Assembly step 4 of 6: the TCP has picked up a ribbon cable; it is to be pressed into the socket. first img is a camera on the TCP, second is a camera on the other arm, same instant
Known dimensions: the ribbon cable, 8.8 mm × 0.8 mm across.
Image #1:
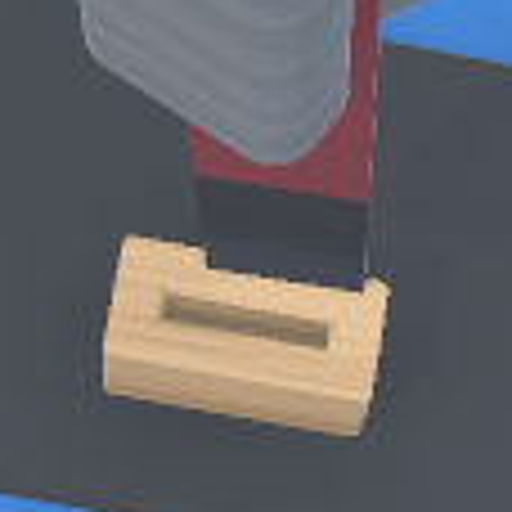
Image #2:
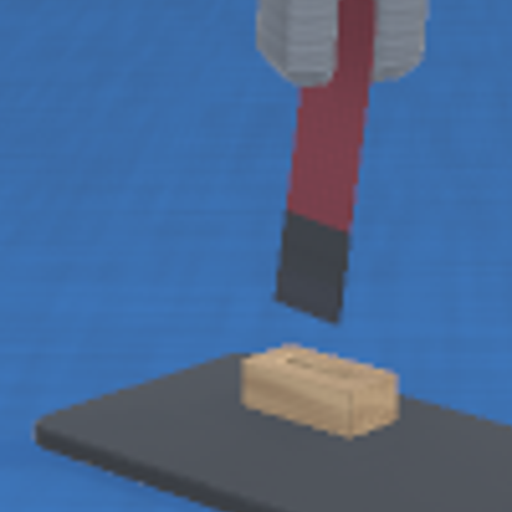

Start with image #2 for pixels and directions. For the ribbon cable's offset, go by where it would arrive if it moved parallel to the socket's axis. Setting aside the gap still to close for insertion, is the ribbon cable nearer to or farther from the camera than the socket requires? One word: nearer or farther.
farther

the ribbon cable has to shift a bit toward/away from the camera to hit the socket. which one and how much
toward, 1.1 mm
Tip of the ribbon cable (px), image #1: (286, 274)
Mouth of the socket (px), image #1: (247, 318)
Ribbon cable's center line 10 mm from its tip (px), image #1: (282, 184)
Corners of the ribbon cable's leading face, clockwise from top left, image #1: (208, 254), (366, 280), (364, 294), (205, 268)
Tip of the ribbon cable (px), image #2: (306, 312)
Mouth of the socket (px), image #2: (319, 367)
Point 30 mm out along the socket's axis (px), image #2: (320, 84)
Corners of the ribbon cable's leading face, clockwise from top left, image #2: (274, 300), (279, 299), (339, 324), (334, 325)
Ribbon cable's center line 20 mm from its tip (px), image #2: (329, 126)
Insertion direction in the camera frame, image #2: [0.04, 0.93, 0.37]
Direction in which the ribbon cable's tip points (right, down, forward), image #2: [-0.07, 0.91, 0.40]
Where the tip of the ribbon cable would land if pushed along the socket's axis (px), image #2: (306, 363)
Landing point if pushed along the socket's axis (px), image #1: (277, 322)

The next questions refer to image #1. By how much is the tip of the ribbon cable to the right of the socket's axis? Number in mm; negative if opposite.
+1.7

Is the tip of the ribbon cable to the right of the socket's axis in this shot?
Yes
